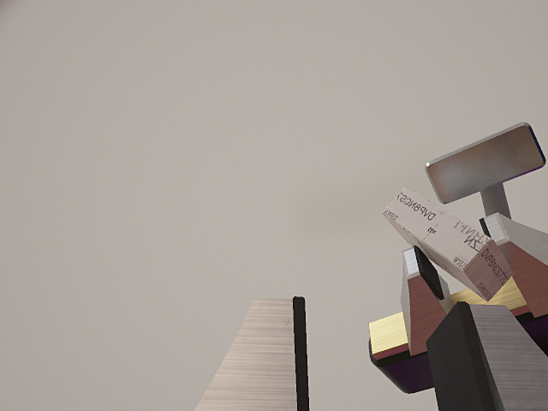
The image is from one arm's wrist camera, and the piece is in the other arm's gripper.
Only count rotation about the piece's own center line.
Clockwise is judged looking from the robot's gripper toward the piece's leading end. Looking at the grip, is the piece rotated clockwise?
yes

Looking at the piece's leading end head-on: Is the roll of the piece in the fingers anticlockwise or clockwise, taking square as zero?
anticlockwise
